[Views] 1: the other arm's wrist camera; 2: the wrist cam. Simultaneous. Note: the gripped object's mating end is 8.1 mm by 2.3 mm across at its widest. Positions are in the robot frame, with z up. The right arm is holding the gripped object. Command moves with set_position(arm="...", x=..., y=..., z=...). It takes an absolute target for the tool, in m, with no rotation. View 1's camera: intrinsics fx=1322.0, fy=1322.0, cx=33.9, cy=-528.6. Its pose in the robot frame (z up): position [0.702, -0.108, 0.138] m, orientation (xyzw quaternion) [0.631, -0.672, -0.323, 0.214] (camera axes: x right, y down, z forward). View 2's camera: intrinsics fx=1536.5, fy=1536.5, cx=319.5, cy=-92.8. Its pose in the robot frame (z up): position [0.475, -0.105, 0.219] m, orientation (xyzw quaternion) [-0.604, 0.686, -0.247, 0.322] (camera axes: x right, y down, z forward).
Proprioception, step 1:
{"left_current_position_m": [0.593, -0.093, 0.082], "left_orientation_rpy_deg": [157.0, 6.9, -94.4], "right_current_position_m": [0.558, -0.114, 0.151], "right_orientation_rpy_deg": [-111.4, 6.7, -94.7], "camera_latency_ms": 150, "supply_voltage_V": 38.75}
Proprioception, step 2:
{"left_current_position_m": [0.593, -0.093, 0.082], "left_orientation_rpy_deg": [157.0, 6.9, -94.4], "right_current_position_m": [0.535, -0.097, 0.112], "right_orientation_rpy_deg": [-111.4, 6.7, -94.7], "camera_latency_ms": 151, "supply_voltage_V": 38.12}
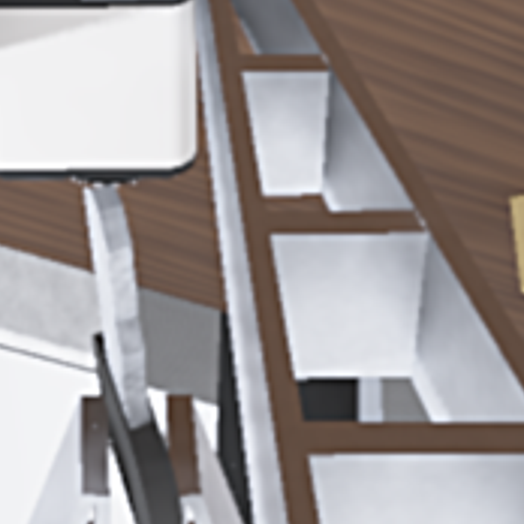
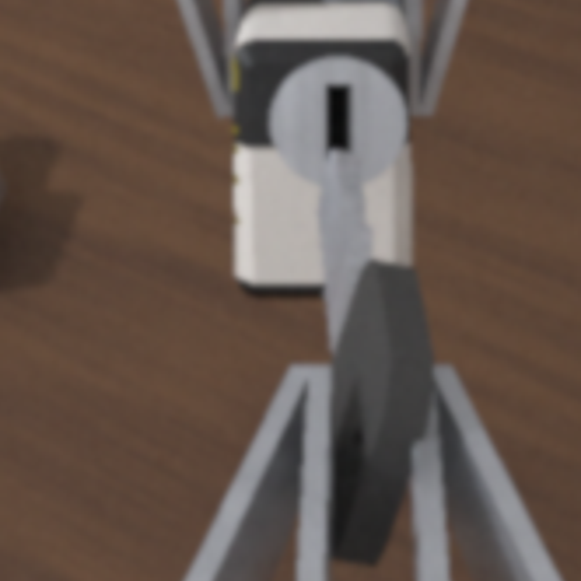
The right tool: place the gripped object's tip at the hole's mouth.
set_position(arm="right", x=0.543, y=-0.097, z=0.109)

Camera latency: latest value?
151 ms

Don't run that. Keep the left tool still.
set_position(arm="left", x=0.593, y=-0.093, z=0.082)
